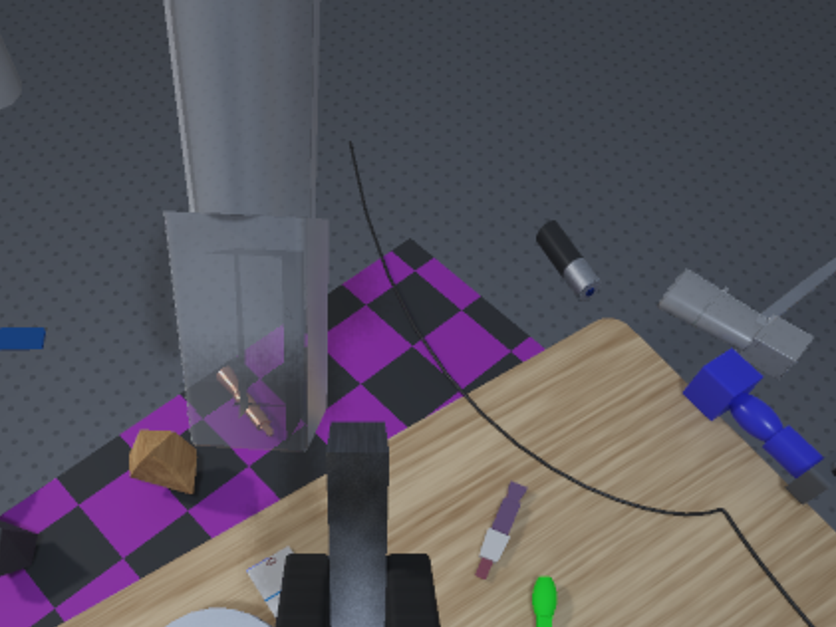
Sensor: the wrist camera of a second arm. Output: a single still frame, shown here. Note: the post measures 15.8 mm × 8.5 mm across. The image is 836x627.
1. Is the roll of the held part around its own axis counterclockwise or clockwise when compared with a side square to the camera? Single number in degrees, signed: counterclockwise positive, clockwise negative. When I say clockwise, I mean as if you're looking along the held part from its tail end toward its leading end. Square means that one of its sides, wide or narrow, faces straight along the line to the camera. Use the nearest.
-12.5

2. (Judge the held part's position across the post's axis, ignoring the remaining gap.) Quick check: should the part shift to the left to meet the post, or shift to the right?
It should shift to the right.

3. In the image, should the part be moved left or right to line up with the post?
Right

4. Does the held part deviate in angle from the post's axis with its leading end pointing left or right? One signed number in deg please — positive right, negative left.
-2.1

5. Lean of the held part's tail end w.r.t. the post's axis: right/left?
Right

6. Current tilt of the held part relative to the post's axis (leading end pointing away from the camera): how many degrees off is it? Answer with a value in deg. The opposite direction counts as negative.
1.3

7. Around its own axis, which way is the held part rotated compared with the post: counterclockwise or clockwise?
Clockwise

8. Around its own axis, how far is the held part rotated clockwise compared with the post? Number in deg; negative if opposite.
4.3

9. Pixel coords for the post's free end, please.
[357, 436]

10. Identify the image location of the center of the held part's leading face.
[266, 424]

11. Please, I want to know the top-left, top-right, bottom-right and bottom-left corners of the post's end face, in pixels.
[330, 421], [385, 421], [389, 452], [326, 452]

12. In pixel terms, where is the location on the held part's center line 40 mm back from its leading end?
[247, 38]

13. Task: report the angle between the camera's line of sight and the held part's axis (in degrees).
73.8°

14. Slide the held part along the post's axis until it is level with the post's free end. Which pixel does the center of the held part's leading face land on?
[267, 438]

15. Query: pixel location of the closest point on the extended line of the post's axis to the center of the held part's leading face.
[357, 421]

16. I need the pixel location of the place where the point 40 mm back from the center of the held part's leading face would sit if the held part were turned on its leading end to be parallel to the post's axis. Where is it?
[234, 39]

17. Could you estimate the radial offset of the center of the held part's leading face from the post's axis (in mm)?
13 mm
